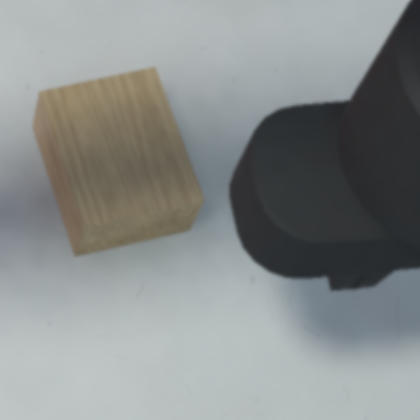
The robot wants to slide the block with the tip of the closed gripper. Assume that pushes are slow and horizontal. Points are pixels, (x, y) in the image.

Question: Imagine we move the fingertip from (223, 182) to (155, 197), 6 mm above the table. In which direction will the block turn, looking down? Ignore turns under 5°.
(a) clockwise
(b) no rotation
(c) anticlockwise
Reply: a
